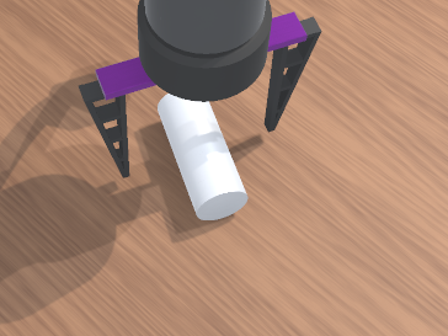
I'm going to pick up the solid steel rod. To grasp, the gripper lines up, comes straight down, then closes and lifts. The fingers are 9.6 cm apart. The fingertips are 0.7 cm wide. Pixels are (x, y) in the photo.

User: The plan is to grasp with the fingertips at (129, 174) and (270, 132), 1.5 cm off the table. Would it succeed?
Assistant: Yes.
